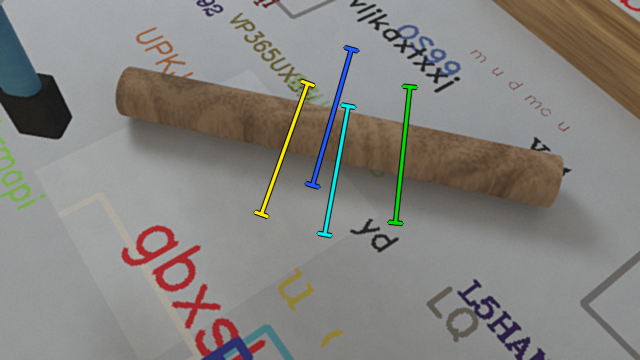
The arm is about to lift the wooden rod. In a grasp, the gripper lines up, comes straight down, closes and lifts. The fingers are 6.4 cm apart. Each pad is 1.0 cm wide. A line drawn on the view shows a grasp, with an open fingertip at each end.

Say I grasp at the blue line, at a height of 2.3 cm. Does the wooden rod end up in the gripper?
No.

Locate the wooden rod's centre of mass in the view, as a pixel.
(332, 134)
